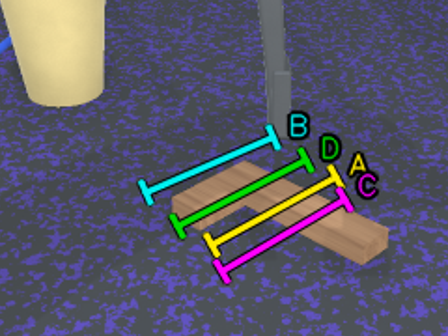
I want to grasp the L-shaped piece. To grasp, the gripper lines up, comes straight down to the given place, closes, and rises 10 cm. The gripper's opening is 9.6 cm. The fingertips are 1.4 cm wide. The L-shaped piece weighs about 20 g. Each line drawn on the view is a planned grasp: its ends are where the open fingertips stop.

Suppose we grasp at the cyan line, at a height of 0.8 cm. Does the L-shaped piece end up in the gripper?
No.
